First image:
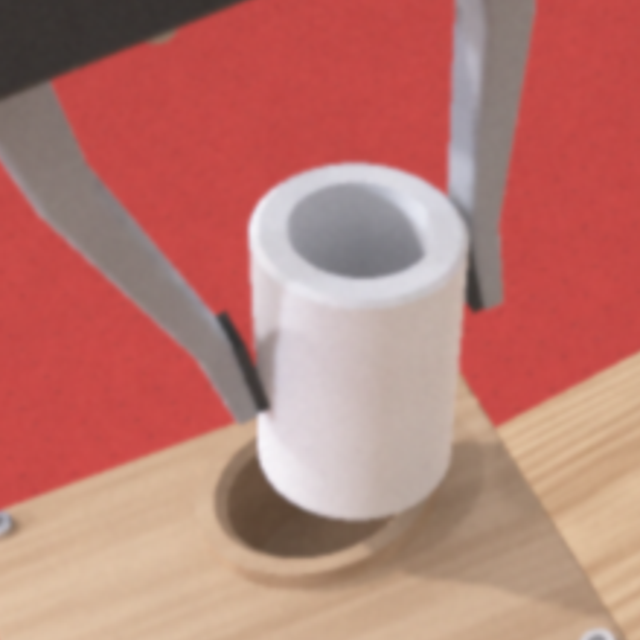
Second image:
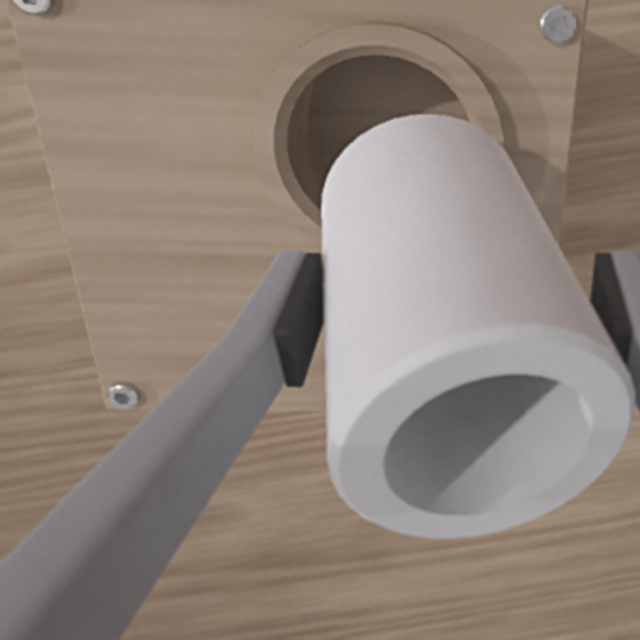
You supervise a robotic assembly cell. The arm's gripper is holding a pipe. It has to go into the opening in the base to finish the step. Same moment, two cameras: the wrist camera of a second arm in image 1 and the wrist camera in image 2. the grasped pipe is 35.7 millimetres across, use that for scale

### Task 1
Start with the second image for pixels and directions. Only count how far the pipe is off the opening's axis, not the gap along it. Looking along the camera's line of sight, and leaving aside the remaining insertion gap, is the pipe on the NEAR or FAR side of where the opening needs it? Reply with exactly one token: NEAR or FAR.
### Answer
FAR

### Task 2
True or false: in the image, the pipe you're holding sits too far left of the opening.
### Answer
False

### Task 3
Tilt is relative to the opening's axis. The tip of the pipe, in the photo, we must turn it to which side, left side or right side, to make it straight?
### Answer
right

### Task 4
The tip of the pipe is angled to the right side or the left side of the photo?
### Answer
It is angled to the left side.

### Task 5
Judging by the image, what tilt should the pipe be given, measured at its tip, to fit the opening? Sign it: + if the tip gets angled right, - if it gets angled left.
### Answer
12°

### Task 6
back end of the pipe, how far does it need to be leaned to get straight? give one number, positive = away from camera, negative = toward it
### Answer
-7°
